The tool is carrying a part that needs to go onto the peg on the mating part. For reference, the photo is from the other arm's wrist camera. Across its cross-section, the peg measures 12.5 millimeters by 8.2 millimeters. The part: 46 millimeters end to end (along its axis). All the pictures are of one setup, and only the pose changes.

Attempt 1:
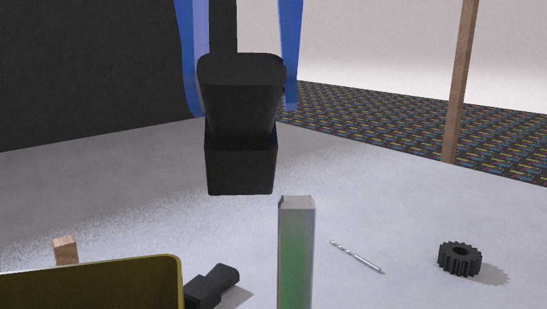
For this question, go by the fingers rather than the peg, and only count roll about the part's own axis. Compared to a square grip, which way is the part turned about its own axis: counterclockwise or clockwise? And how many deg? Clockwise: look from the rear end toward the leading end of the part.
counterclockwise, 2.0°
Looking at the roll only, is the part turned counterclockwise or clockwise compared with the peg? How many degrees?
counterclockwise, 4.1°

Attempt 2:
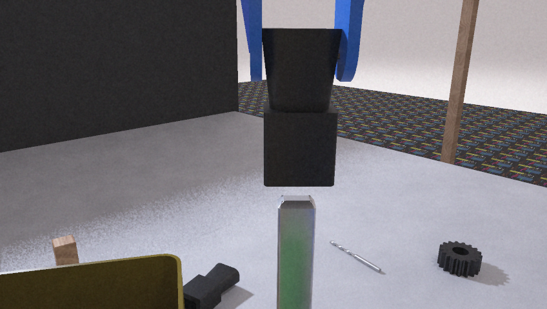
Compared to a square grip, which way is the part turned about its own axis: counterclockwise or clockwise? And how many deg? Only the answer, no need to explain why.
0.0°
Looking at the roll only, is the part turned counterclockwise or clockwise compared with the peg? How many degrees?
0.0°

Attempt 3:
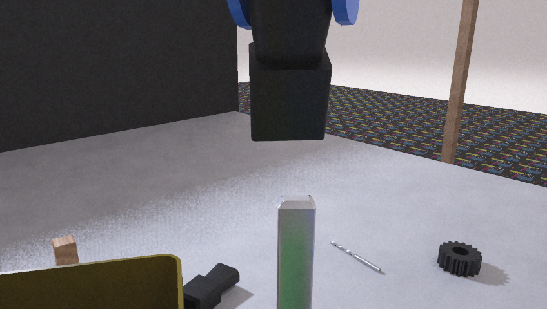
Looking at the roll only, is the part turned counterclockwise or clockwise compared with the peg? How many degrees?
counterclockwise, 1.6°

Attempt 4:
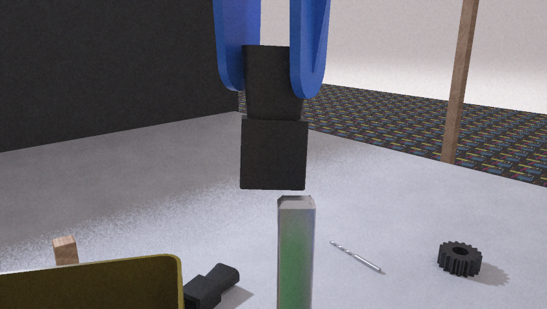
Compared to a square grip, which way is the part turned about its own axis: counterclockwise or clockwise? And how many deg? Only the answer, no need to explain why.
counterclockwise, 30.1°
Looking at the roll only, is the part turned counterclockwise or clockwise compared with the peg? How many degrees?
counterclockwise, 2.5°

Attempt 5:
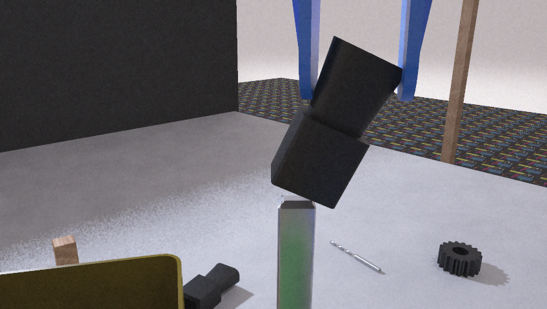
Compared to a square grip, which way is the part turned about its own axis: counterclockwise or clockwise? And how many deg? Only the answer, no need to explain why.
counterclockwise, 13.1°
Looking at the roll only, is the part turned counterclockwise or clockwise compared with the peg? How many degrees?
clockwise, 0.8°

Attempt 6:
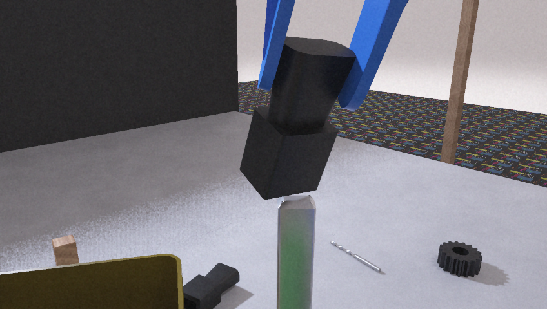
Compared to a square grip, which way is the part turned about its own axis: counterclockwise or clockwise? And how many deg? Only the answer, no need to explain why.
counterclockwise, 32.0°
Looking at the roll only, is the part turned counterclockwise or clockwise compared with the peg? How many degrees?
counterclockwise, 32.0°

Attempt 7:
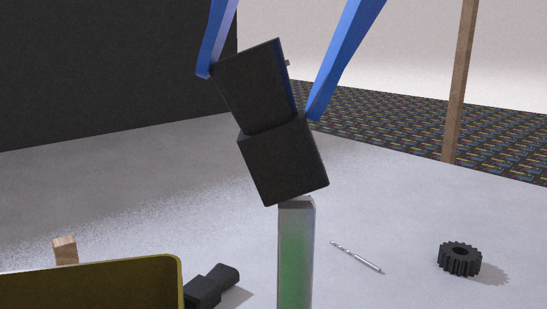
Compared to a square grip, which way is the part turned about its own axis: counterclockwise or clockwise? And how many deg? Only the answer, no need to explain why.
counterclockwise, 0.2°
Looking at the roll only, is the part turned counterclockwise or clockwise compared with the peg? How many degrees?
clockwise, 2.3°

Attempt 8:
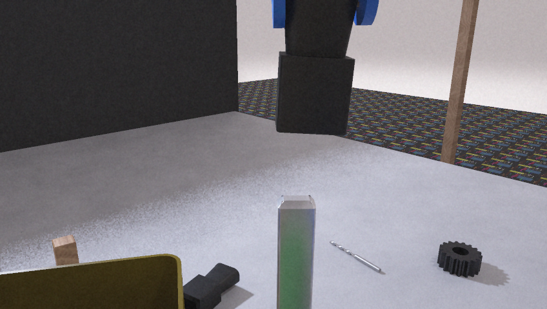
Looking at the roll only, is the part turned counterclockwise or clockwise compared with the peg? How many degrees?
0.0°
